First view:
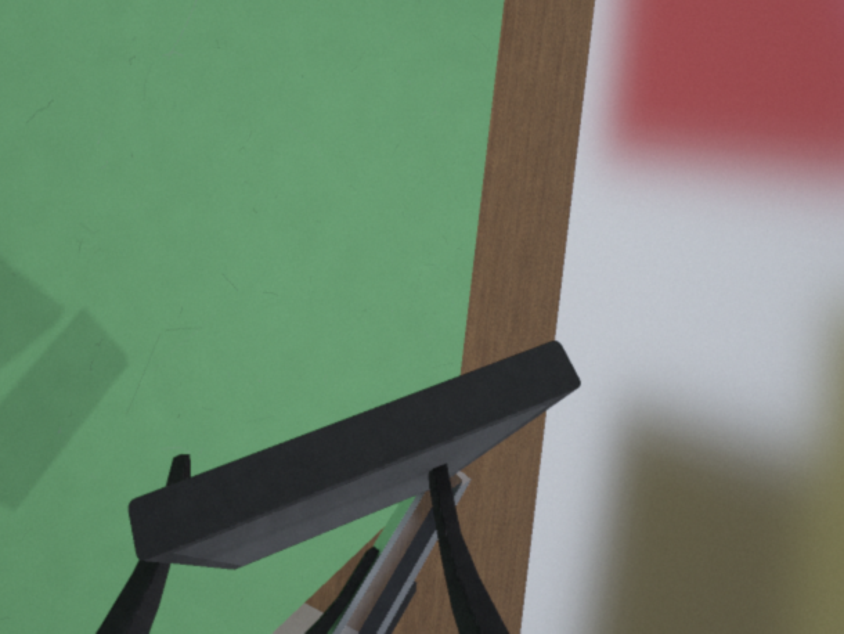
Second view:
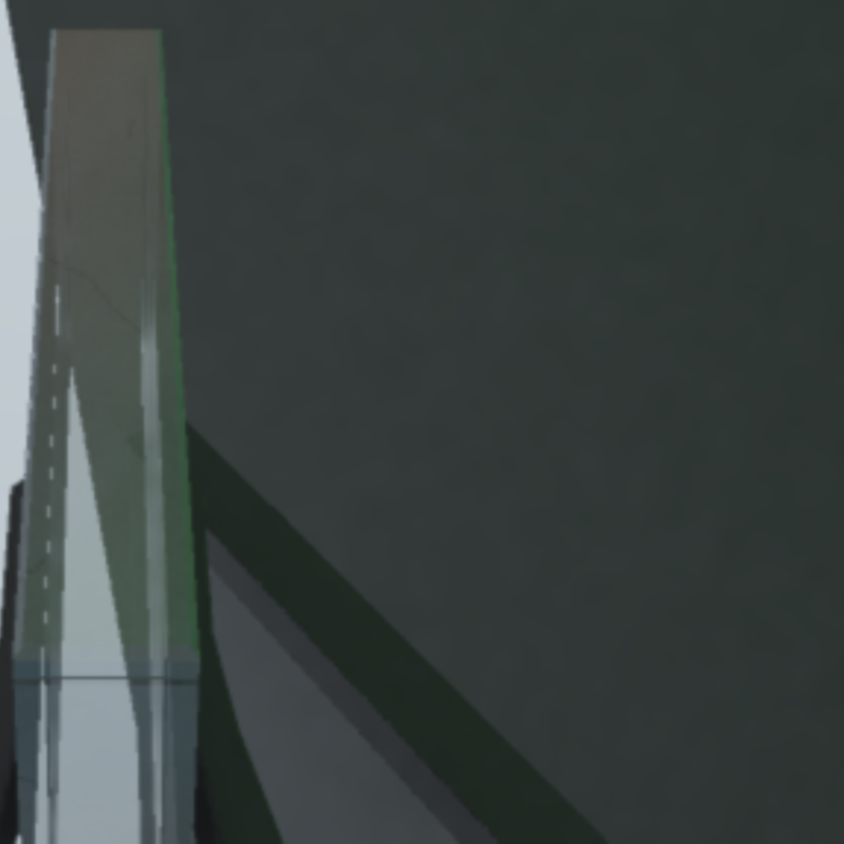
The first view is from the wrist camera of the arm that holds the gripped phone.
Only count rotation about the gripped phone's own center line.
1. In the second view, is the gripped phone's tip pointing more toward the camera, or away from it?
Toward
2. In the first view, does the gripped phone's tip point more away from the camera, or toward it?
Away
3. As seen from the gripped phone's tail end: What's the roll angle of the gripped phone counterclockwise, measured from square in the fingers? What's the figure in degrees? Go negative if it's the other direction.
21
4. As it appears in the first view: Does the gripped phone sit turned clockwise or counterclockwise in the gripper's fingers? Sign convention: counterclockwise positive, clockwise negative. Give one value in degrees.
21
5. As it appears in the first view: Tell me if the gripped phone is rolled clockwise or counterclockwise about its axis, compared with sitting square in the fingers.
Counterclockwise
